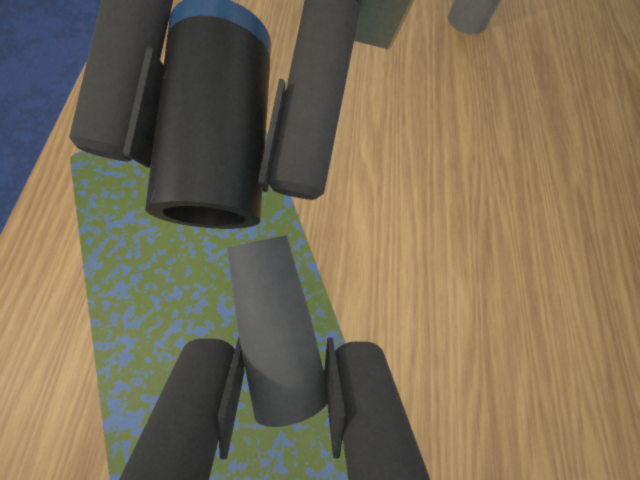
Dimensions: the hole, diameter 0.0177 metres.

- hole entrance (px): x=205, y=217
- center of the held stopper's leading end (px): x=257, y=241
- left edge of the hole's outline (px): x=162, y=213
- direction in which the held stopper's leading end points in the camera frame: [-0.21, -0.98, -0.01]
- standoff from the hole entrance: 4 mm
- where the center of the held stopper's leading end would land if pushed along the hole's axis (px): x=258, y=224
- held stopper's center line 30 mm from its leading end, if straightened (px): x=248, y=374
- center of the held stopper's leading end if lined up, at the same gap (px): x=203, y=235
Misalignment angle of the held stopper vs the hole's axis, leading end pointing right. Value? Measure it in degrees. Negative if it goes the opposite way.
-16.1
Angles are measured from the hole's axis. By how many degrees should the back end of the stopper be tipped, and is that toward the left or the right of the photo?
16.1°, toward the left.
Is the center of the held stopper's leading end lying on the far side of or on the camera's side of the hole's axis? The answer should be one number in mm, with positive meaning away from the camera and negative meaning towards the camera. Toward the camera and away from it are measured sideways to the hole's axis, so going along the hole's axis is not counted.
3
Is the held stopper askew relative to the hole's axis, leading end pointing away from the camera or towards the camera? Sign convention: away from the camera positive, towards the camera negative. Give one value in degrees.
-7.0
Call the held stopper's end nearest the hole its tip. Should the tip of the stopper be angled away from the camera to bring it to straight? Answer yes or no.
yes
